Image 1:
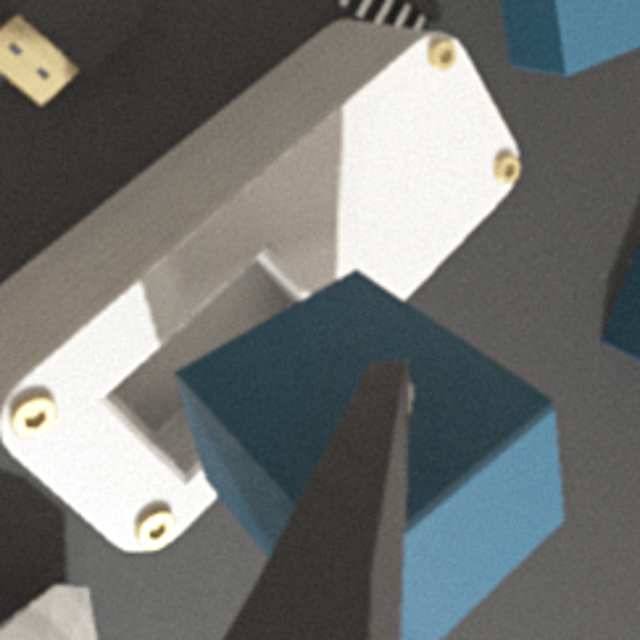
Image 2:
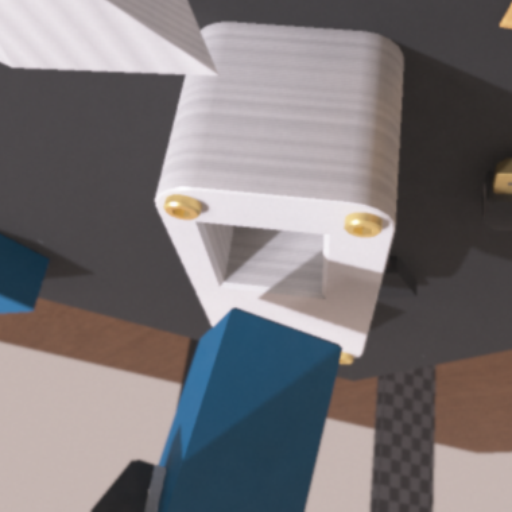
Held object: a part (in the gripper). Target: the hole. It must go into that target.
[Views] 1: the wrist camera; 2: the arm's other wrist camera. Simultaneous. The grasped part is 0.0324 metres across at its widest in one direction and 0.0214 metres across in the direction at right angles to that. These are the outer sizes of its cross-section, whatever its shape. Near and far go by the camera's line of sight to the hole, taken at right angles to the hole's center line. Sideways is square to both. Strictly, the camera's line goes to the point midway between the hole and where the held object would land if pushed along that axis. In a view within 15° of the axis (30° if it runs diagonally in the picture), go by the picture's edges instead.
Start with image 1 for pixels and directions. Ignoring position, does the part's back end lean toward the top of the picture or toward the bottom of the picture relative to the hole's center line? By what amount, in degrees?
0 degrees

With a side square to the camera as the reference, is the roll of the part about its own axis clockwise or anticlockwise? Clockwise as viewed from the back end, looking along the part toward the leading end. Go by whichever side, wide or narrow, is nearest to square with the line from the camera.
Clockwise

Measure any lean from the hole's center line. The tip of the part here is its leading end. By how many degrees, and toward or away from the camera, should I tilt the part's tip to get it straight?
8 degrees, away from the camera.

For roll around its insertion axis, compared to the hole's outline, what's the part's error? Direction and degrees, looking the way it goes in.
Clockwise 19°

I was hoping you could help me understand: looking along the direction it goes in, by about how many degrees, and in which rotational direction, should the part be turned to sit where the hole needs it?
19° counterclockwise

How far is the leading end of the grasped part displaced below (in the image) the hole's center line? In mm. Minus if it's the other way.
-5
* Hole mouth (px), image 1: (228, 362)
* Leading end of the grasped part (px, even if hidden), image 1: (282, 368)
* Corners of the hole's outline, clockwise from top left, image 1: (105, 398), (268, 249), (332, 331), (187, 478)
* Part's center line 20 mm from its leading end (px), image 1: (352, 431)
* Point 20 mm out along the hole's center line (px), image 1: (279, 411)
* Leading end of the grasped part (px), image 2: (265, 340)
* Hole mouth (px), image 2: (267, 264)
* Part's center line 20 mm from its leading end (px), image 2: (235, 443)
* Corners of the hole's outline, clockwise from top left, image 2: (201, 224), (323, 236), (321, 297), (223, 286)
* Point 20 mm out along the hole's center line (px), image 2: (253, 362)
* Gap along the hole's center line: 14 mm
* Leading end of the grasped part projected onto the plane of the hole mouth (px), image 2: (274, 273)
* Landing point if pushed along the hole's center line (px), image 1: (246, 336)

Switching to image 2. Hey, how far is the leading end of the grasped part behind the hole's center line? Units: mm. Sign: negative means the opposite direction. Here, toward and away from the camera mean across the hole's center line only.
+5

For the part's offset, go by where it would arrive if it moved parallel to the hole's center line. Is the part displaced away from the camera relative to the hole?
Yes
